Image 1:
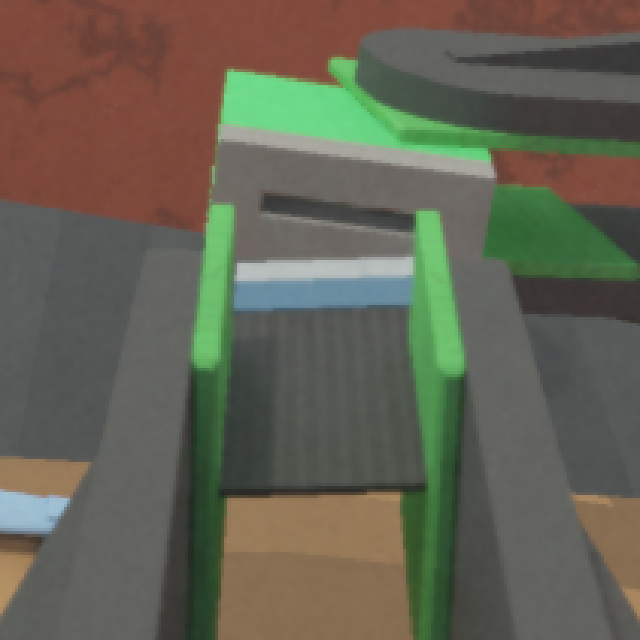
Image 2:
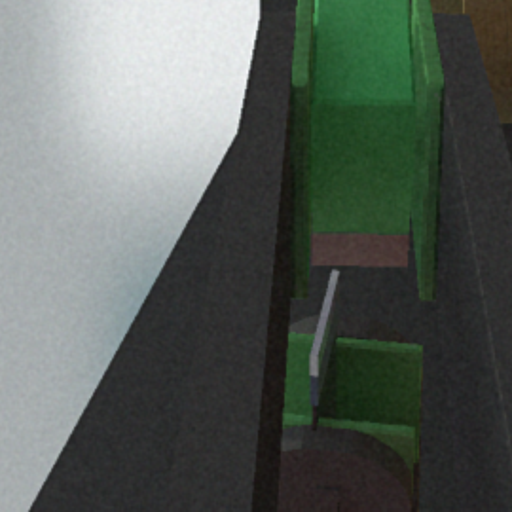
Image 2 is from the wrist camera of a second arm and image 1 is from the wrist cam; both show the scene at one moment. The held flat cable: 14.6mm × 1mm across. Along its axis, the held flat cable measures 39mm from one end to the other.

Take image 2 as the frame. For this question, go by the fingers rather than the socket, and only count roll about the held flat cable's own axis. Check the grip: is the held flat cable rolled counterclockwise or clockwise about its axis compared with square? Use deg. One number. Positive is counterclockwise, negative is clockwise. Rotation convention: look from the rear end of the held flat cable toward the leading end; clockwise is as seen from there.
4
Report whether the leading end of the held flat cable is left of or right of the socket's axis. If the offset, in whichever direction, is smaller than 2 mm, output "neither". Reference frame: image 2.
Left
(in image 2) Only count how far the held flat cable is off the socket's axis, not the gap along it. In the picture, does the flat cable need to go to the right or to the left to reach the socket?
It needs to go to the right.
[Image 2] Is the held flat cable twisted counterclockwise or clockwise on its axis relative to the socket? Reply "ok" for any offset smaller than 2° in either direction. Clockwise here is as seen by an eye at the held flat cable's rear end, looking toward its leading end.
Counterclockwise
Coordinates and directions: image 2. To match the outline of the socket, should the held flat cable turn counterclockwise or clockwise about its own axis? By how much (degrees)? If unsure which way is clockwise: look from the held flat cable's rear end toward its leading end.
11° clockwise
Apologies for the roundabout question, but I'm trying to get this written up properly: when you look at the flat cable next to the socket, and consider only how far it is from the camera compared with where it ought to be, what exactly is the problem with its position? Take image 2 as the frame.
It's too far from the camera
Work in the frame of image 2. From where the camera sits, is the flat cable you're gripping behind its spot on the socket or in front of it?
Behind
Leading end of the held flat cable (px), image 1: [333, 265]
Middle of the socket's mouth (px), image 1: [349, 216]
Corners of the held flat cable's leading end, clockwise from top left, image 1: [236, 262], [430, 256], [430, 268], [237, 274]
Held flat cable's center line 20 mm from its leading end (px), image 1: [338, 366]
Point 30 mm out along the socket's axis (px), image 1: [358, 343]
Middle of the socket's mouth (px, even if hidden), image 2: [358, 188]
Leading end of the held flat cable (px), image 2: [325, 311]
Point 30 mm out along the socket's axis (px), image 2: [354, 352]
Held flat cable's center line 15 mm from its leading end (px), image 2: [324, 384]
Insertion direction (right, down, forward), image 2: [0.00, -0.80, -0.59]
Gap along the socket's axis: 25 mm
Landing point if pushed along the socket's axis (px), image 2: [325, 174]
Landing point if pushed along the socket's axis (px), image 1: [328, 169]
